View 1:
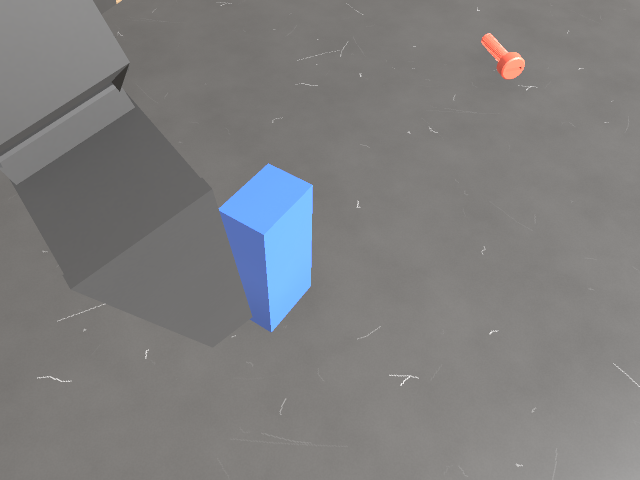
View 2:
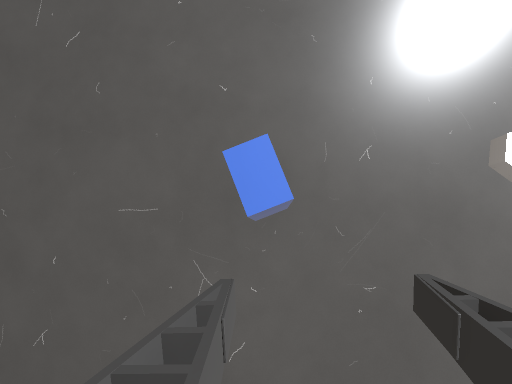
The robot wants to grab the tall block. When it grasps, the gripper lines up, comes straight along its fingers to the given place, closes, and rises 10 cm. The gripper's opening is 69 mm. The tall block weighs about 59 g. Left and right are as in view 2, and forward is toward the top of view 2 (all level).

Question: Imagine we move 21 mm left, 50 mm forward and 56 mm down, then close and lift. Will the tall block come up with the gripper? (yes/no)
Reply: yes

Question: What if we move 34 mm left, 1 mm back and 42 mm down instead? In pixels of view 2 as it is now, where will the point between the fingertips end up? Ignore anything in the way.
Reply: [246, 280]

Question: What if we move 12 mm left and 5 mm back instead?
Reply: [291, 307]

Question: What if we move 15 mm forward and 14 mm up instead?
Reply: [328, 257]

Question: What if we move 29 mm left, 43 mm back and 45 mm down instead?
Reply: [256, 361]

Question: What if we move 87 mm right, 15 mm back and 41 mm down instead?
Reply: [489, 312]

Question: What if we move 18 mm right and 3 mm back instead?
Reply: [371, 303]

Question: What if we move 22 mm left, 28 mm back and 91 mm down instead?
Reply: [269, 310]
